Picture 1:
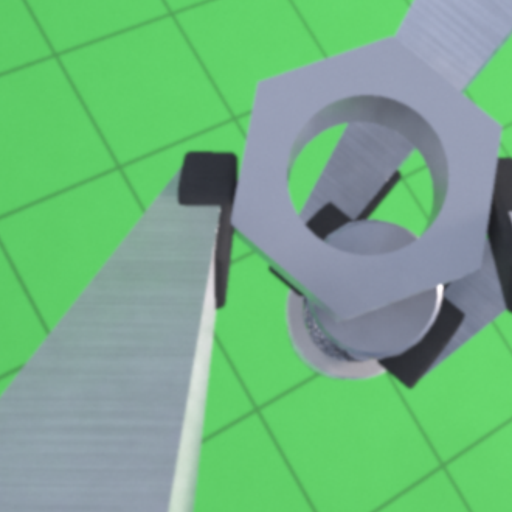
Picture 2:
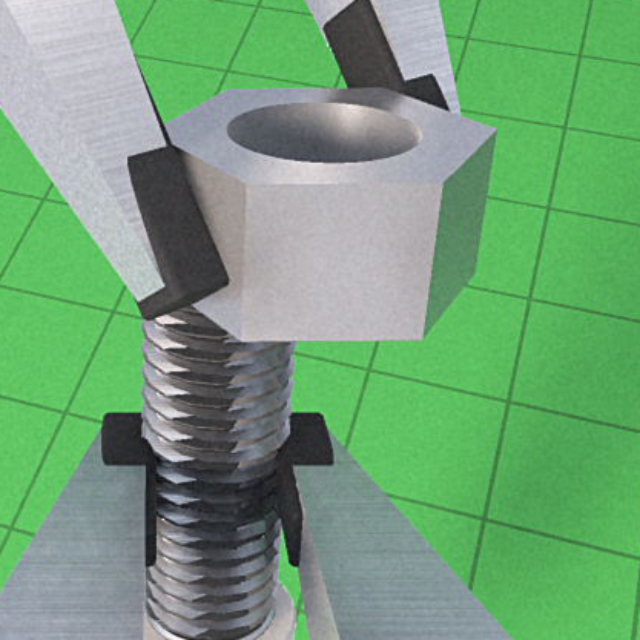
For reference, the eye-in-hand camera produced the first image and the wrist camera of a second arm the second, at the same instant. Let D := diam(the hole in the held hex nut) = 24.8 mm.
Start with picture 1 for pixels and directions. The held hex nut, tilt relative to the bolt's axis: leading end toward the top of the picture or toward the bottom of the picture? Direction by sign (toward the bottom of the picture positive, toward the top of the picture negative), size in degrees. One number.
-1
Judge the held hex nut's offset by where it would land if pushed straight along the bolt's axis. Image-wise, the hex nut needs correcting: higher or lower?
Lower
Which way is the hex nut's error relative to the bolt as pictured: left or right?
Left
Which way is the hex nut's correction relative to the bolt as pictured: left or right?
Right
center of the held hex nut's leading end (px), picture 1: (360, 193)
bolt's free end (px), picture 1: (374, 287)
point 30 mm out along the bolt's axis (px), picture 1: (389, 271)
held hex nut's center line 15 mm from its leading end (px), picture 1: (365, 179)
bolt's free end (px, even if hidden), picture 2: (221, 255)
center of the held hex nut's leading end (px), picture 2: (312, 276)
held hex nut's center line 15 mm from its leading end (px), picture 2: (320, 171)
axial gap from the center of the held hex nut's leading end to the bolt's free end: 1.7 mm
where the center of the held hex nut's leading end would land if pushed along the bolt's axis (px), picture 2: (311, 287)
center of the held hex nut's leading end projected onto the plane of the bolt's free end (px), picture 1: (360, 194)
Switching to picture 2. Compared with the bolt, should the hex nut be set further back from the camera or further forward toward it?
Further back
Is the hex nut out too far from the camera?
No
